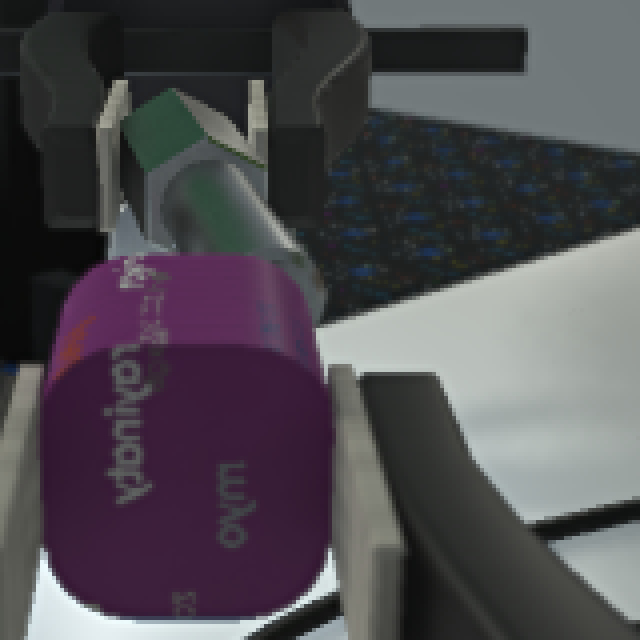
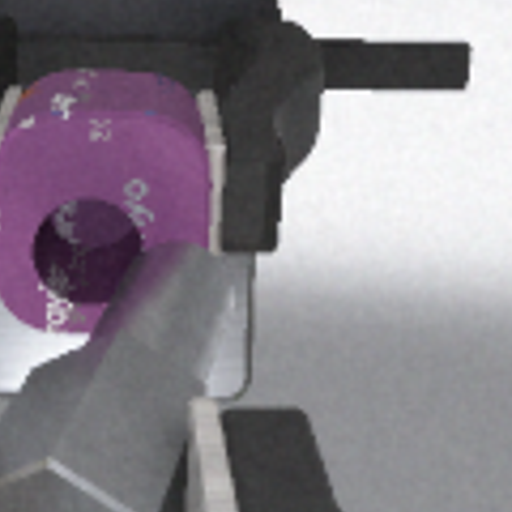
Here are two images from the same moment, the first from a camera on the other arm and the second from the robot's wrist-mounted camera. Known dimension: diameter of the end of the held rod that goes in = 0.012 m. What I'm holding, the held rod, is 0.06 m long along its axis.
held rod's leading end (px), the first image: (272, 305)
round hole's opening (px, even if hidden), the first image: (172, 349)
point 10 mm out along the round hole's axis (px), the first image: (173, 314)
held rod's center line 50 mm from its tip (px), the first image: (184, 170)
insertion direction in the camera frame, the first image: [-0.02, 0.39, -0.92]
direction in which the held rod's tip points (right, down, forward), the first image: [0.17, 0.42, -0.89]
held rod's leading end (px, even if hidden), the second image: (180, 291)
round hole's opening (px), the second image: (87, 252)
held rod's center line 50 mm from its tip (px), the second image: (78, 503)
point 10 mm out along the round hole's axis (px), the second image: (84, 279)
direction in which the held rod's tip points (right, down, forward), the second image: [0.24, -0.44, 0.87]
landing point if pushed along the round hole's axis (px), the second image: (178, 267)
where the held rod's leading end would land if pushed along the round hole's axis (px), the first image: (277, 335)
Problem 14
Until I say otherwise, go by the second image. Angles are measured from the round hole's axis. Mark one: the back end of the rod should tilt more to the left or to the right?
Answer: right
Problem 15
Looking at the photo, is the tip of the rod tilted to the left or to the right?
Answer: To the right.
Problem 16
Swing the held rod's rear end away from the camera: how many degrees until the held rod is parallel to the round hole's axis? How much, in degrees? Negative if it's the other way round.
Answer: -2.0
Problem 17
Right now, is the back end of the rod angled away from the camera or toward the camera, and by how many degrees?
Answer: Away from the camera, 2.0 degrees
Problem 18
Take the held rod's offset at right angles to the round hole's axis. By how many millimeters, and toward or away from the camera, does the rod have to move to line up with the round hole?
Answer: 1.6 mm toward the camera.
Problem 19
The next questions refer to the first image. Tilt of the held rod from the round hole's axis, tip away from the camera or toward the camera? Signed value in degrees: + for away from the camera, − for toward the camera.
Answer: 2.9
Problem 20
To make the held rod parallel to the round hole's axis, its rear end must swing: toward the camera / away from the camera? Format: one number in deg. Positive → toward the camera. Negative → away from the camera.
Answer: -2.9
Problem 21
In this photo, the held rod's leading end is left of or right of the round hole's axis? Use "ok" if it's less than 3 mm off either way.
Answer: right
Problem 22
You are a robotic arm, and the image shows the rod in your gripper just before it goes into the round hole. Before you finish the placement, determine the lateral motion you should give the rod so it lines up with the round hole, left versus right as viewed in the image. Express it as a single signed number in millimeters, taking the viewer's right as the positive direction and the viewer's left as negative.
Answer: -10.3 mm
